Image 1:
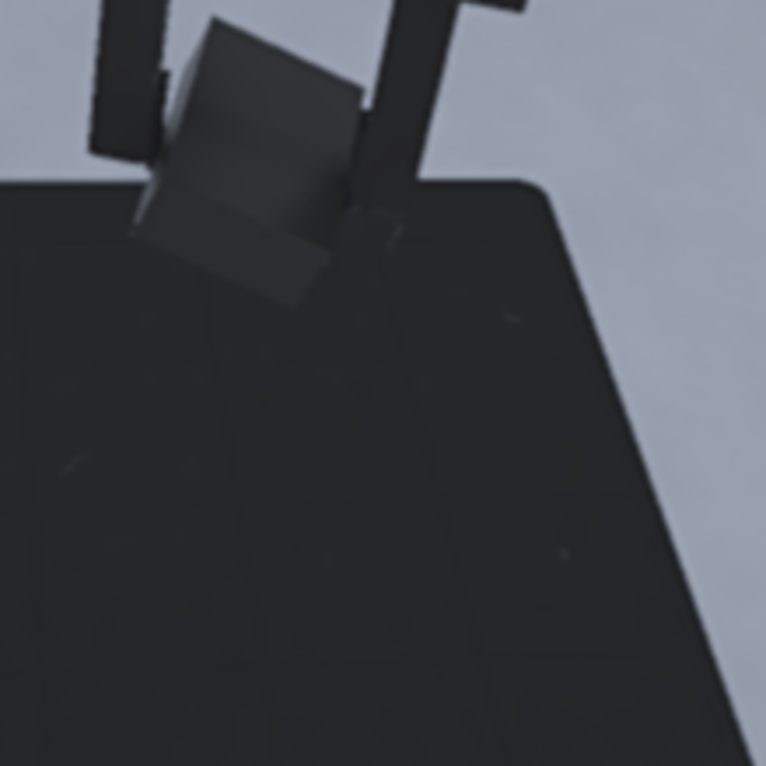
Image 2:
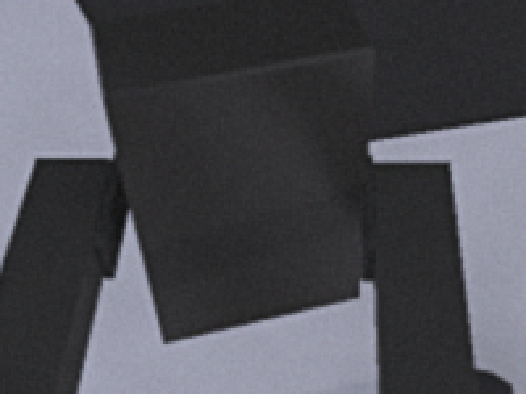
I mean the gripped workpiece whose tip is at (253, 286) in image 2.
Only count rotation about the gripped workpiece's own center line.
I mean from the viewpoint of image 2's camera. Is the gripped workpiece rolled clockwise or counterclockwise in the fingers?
counterclockwise
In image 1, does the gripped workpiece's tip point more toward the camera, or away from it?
toward
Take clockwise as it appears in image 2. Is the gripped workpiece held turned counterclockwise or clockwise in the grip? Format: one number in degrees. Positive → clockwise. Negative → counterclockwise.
-16.7
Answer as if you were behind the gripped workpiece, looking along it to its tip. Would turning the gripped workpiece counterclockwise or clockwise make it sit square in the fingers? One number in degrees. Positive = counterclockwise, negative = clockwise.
-16.7
